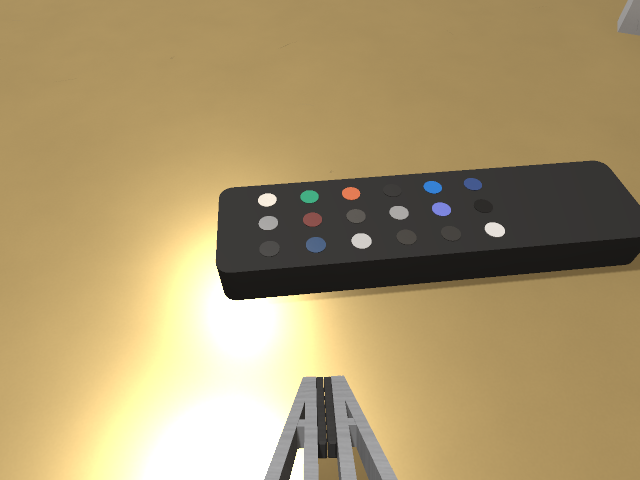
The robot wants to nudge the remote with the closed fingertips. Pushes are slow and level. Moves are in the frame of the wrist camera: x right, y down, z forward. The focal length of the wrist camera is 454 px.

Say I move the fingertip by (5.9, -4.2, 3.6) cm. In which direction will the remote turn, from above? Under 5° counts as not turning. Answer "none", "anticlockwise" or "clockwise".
anticlockwise
